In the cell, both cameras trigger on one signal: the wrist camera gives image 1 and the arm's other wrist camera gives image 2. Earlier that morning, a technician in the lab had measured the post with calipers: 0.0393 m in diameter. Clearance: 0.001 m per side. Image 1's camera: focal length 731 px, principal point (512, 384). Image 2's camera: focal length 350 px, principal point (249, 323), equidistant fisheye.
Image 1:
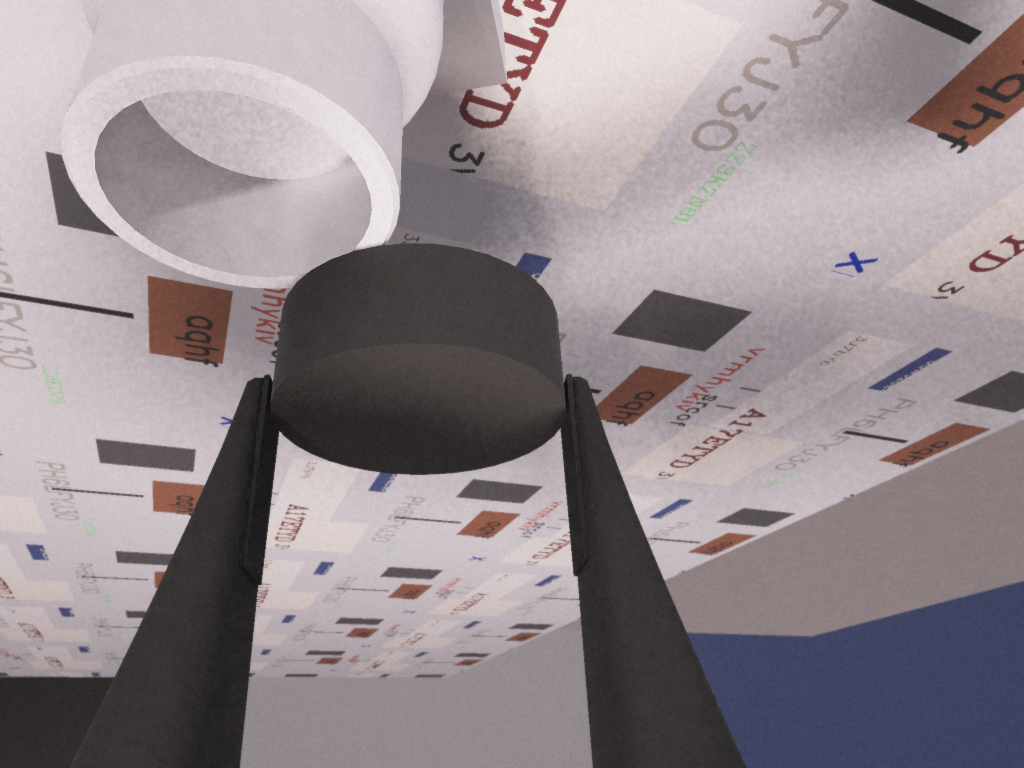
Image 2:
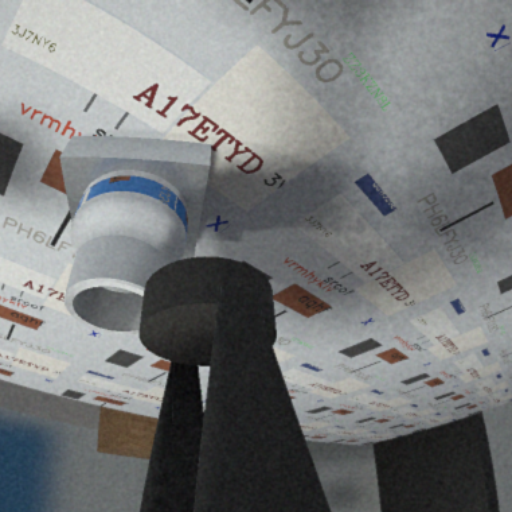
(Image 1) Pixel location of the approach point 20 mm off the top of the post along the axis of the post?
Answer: (216, 333)

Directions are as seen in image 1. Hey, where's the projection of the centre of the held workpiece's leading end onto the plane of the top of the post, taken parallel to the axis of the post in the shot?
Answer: (422, 329)

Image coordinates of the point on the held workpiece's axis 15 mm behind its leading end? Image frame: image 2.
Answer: (207, 336)

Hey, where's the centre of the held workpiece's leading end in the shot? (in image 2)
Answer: (208, 297)

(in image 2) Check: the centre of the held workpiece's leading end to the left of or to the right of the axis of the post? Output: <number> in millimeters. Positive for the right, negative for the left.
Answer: 33

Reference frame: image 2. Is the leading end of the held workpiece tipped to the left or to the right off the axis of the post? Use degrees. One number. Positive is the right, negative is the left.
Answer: 0.0

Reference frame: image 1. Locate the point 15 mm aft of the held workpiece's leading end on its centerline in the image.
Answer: (421, 412)

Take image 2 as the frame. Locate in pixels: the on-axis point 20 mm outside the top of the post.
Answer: (106, 361)

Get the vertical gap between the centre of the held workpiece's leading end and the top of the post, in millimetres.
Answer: 0 mm

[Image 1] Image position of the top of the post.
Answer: (240, 198)

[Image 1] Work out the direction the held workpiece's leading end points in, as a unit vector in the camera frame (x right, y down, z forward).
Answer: [-0.05, -0.87, 0.48]

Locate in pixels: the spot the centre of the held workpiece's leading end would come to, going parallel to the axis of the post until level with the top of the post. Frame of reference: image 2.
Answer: (208, 296)

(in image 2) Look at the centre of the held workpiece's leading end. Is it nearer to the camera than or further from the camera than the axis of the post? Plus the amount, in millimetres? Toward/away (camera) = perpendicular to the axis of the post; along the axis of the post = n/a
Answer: Nearer, 16 mm

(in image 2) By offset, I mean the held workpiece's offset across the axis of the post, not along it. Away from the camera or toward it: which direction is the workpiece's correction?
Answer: Away from the camera.

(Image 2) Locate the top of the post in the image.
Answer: (114, 311)

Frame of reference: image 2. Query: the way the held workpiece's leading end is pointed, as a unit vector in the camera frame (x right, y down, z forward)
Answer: [-0.05, -0.87, 0.48]

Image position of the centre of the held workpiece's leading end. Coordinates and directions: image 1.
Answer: (422, 330)

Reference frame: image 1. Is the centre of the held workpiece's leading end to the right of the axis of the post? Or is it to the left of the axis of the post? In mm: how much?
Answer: Right, 26 mm
